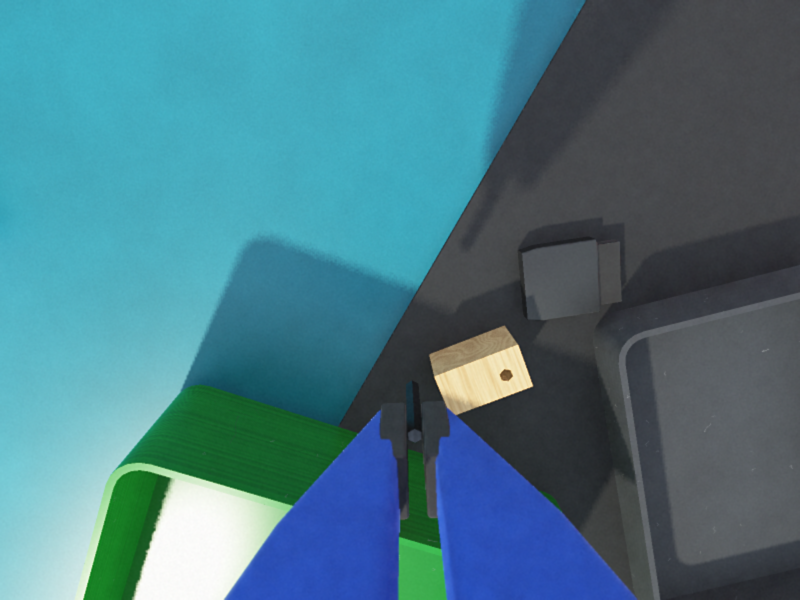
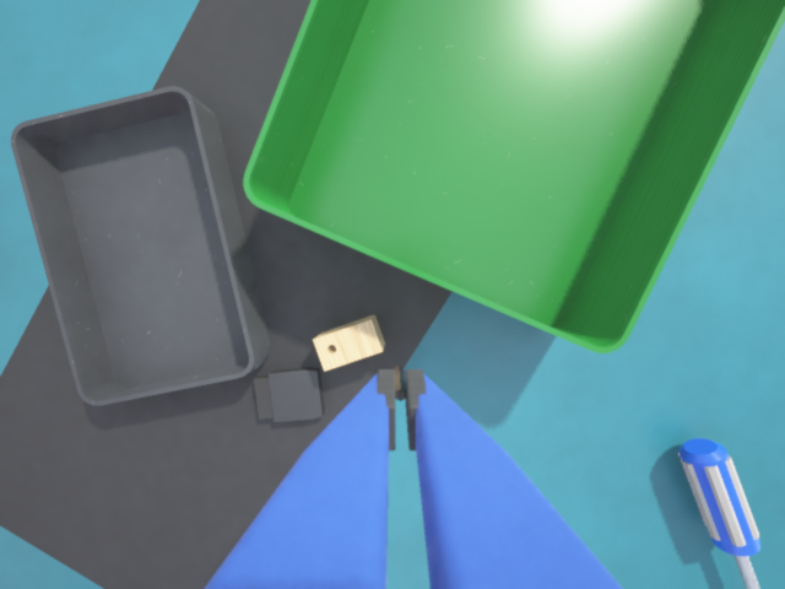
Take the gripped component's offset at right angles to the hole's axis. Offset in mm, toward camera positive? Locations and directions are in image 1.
16.0 mm
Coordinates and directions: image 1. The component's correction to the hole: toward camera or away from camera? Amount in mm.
Away from camera, 16.0 mm.
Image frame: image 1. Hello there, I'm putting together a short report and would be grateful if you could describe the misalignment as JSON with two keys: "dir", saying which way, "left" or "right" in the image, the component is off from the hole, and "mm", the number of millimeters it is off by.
{"dir": "left", "mm": 32.8}
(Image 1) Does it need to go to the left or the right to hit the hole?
right
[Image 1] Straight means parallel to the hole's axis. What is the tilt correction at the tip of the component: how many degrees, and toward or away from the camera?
2° toward the camera
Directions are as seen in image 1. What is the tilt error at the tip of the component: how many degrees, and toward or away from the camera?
2° away from the camera
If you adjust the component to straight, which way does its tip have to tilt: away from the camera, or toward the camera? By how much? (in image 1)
Toward the camera, 2 degrees
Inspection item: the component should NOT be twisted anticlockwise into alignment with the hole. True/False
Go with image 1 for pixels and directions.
False
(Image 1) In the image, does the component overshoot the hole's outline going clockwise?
Yes.
